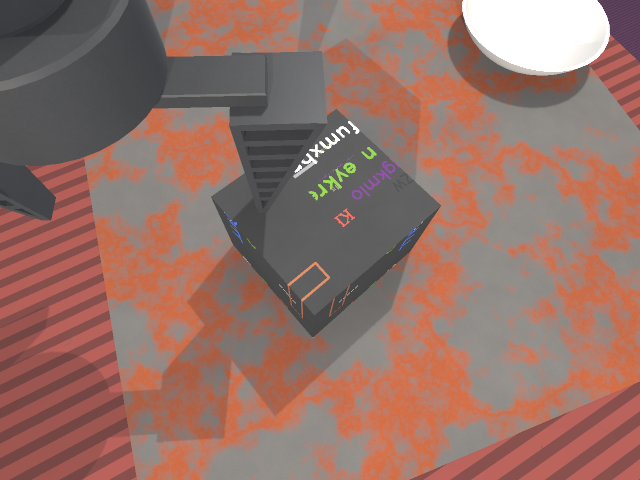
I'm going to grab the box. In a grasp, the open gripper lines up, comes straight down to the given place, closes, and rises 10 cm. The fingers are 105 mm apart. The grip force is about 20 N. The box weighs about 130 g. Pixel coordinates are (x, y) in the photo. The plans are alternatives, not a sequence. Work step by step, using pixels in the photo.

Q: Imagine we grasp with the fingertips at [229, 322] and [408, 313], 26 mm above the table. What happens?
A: Way in: clear.
The fingers overlap it by 44 mm from their tips.
They meet a corner or a slope.
That's too steep for friction to hold.
Answer: It slips out as the fingers close.

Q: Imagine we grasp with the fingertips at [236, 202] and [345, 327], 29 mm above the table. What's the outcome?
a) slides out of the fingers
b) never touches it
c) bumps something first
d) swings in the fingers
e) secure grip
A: Way in: clear.
The fingers overlap it by 41 mm from their tips.
Width at the pads: 83 mm
Once gripped, the pads press on it head-on.
Weight: about 130 g
Center of mass: [324, 227], 30 mm horizontally from the middle of where it's gripped
The pads can hold that.
Answer: e

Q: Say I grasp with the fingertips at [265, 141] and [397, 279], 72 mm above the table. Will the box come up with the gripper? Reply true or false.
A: Way in: clear.
Between the pads: nothing. They close 2 mm short of it.
Answer: false

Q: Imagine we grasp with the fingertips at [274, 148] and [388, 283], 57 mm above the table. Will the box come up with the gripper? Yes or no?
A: Way in: clear.
The fingers overlap it by 13 mm from their tips.
Width at the pads: 85 mm
Once gripped, the pads press on it head-on.
Weight: about 130 g
Center of mass: [324, 227], 1 mm horizontally from the middle of where it's gripped
The pads can hold that.
Answer: Yes

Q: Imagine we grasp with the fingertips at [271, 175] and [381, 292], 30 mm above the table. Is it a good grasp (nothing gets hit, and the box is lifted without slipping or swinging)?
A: Way in: clear.
The fingers overlap it by 41 mm from their tips.
Width at the pads: 83 mm
Once gripped, the pads press on it head-on.
Weight: about 130 g
Center of mass: [324, 227], 0 mm horizontally from the middle of where it's gripped
The pads can hold that.
Answer: Yes.

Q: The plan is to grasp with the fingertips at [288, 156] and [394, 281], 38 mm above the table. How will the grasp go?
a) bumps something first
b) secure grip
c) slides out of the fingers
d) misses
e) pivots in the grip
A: Way in: clear.
The fingers overlap it by 32 mm from their tips.
Width at the pads: 85 mm
Once gripped, the pads press on it head-on.
Weight: about 130 g
Center of mass: [324, 227], 11 mm horizontally from the middle of where it's gripped
The pads can hold that.
Answer: b
